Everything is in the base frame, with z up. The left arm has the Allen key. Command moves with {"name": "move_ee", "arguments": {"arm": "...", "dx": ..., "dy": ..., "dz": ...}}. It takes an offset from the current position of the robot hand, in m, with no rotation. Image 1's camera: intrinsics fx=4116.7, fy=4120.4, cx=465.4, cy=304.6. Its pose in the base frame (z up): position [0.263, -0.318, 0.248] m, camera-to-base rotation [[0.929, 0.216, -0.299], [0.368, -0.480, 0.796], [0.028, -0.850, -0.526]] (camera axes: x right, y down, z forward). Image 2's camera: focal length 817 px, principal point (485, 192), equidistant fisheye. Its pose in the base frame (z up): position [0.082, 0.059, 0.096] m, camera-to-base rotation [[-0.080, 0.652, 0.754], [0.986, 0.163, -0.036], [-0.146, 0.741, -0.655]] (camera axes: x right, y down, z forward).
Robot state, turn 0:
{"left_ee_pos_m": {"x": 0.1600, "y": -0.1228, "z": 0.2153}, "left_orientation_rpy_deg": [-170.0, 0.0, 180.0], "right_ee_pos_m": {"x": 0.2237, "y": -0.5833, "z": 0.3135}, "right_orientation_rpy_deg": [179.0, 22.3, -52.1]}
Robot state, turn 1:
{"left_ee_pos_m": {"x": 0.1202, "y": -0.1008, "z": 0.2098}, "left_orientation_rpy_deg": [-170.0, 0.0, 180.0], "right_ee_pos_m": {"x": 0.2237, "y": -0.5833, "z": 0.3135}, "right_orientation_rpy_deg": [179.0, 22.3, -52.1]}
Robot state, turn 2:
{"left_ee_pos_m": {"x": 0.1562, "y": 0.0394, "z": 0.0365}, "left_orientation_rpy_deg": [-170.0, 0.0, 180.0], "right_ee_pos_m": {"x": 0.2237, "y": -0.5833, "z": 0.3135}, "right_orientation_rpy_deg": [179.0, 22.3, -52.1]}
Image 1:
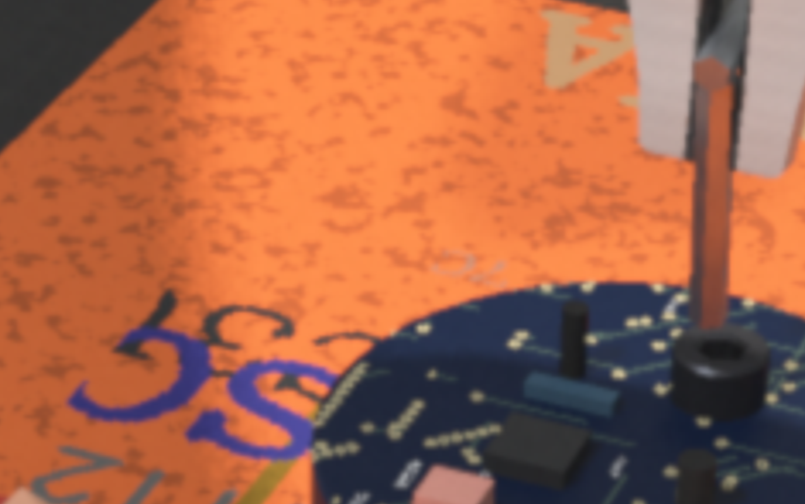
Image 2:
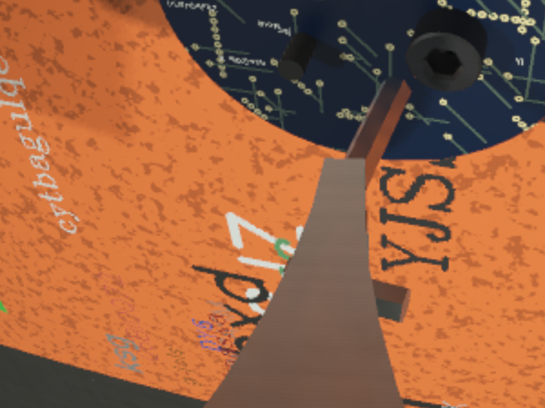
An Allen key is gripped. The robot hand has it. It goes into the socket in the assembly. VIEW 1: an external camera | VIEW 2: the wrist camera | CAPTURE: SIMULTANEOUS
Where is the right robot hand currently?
{"x": 0.2237, "y": -0.5833, "z": 0.3135}
